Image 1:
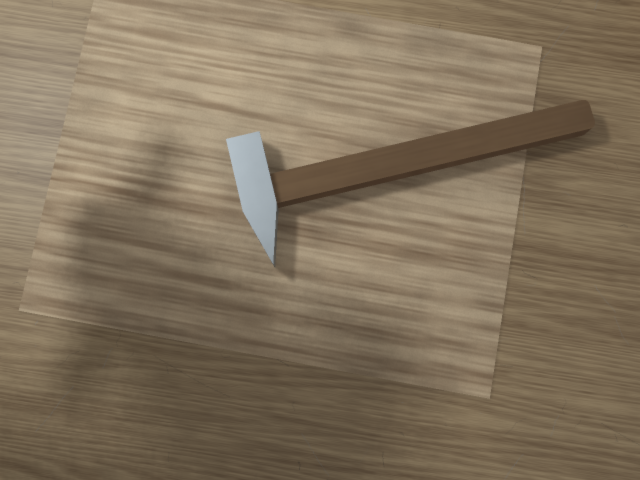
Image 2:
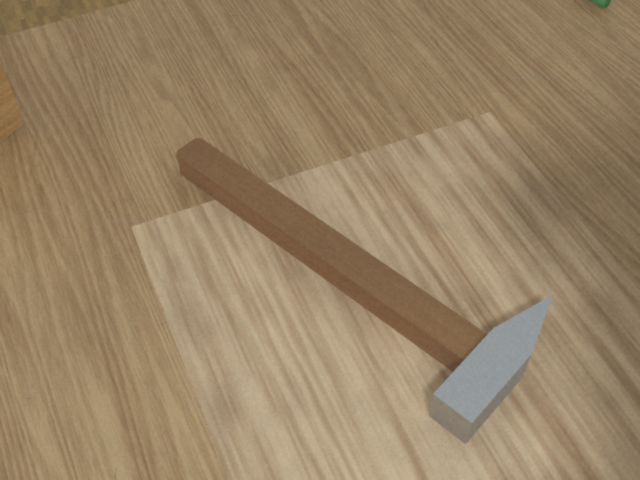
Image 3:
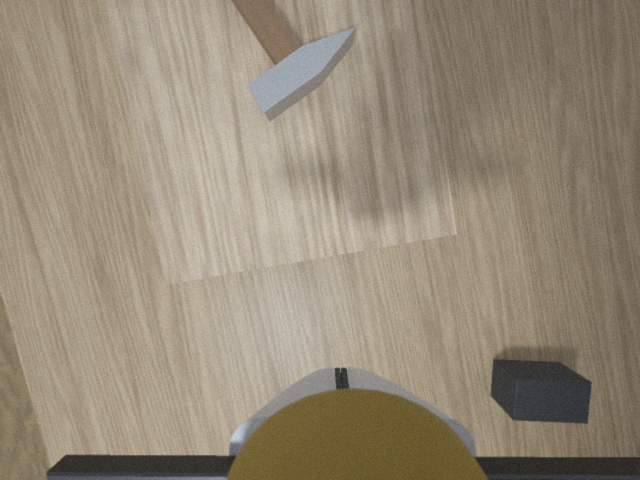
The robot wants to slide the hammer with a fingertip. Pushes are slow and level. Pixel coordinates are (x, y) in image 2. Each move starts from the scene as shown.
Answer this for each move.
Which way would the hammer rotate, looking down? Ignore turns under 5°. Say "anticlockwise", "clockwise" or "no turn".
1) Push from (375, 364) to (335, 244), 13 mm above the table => clockwise
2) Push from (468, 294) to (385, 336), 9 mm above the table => anticlockwise
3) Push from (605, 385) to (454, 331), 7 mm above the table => anticlockwise
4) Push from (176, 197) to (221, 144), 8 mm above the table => clockwise
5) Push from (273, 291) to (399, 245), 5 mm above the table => clockwise
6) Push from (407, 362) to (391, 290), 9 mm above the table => clockwise
